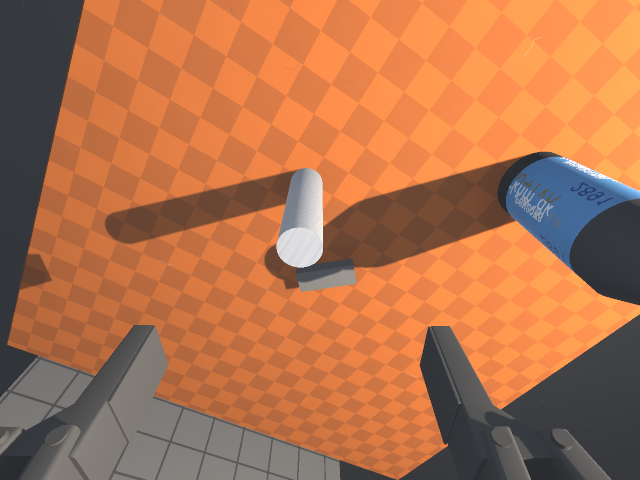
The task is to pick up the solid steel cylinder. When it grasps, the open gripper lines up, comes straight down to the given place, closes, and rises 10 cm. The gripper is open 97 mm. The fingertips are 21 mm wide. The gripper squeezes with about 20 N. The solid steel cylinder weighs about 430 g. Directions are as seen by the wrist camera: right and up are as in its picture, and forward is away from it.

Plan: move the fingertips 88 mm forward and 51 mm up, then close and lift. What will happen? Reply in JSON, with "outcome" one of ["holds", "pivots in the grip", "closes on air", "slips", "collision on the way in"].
{"outcome": "holds"}

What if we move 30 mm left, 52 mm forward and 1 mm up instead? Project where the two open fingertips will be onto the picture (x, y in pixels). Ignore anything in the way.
[152, 312] and [336, 312]

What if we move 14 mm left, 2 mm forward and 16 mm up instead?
[127, 301] and [383, 302]

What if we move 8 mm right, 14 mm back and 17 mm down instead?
[166, 410] and [461, 411]

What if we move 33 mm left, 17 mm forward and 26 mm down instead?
[102, 394] and [331, 395]
